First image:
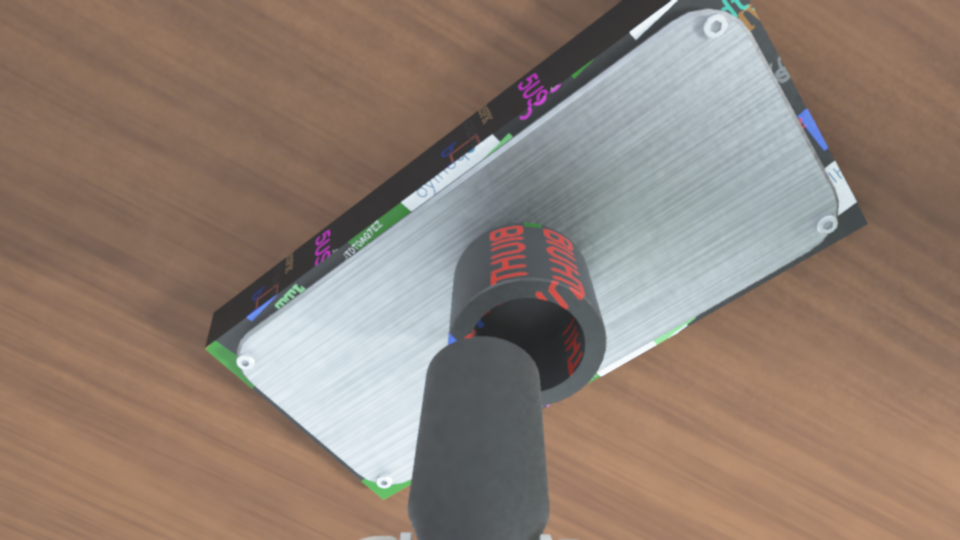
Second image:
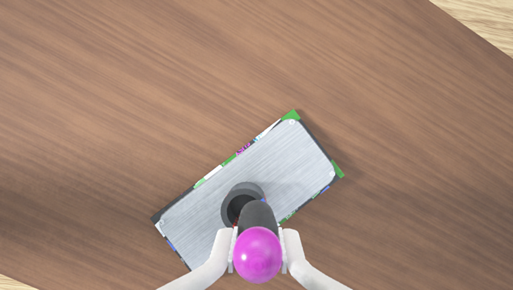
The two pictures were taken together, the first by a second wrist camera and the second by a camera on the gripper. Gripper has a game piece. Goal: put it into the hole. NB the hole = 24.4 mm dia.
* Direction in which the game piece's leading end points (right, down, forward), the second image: [-0.02, 0.08, 1.00]
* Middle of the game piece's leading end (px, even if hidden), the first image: (482,379)
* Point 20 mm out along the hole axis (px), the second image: (241,222)
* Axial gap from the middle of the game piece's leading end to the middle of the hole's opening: 10.8 mm

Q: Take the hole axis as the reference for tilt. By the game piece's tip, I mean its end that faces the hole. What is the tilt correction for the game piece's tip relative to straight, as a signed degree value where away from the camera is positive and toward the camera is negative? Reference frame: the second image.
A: -4°

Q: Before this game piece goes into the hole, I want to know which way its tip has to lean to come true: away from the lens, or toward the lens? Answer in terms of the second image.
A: Toward the lens
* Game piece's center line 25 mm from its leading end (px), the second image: (257,230)
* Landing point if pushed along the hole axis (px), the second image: (257,211)
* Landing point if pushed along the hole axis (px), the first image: (482,347)
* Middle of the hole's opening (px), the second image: (243,211)
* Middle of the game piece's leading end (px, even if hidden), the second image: (256,217)
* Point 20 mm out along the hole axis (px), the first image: (533,411)
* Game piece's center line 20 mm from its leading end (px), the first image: (480,459)
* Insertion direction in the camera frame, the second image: [0.00, 0.01, 1.00]
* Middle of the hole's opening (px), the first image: (527,347)
